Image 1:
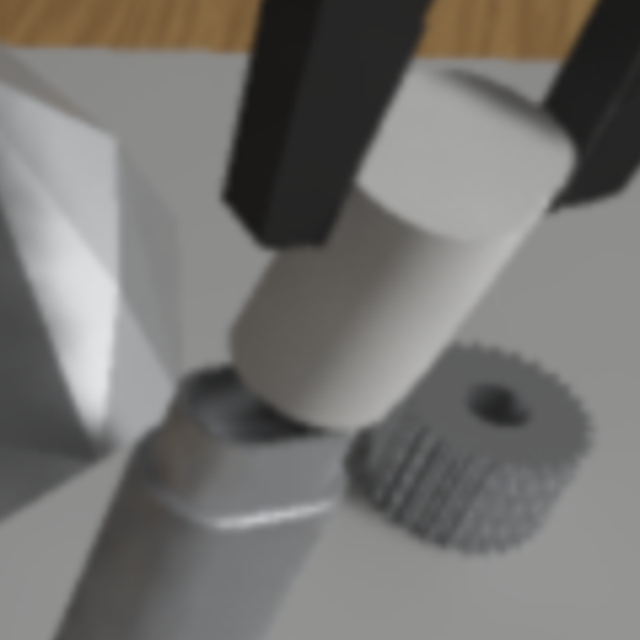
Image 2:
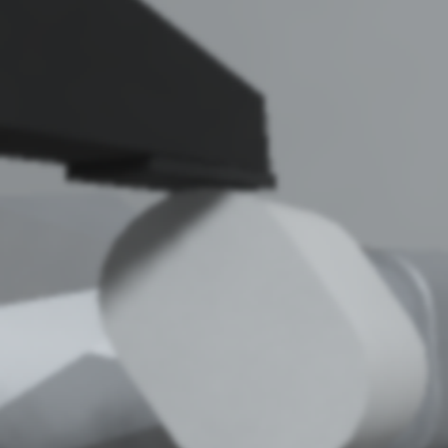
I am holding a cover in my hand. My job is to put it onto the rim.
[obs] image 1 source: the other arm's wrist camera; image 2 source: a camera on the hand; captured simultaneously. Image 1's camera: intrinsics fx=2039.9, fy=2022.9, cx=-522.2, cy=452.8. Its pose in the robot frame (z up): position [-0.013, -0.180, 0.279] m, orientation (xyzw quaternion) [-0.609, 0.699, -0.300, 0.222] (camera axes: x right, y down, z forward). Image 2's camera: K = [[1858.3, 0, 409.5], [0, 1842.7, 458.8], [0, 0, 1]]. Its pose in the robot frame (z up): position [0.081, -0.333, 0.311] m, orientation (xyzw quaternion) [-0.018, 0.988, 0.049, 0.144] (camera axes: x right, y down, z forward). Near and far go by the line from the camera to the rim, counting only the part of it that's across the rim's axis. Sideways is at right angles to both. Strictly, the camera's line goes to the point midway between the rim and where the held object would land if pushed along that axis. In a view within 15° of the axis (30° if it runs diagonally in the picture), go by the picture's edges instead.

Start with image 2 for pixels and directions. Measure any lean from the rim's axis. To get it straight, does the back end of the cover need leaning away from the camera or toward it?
Away from the camera
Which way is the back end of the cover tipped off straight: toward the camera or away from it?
The back end is tipped toward the camera.
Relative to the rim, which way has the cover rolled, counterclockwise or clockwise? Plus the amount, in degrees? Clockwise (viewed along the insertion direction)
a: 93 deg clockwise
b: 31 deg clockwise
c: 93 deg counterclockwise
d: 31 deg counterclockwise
d
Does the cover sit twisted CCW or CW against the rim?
It sits twisted 31° CCW.
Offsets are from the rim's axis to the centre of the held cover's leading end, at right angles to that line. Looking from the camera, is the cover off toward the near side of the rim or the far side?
Near side
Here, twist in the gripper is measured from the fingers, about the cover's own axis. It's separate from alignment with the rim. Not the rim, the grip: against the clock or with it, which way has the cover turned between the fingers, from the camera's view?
against
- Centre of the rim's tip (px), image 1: (269, 401)
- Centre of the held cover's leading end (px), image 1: (331, 344)
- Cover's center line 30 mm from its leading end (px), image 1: (444, 173)
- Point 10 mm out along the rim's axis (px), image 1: (296, 345)
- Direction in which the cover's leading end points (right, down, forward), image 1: [-0.10, 0.61, 0.79]
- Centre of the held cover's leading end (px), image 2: (311, 337)
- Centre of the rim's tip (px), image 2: (331, 364)
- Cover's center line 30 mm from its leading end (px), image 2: (241, 337)
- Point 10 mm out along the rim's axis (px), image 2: (303, 368)
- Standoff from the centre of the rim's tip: 11 mm
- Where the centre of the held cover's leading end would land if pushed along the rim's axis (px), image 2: (342, 334)
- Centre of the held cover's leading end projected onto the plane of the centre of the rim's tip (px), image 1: (300, 406)
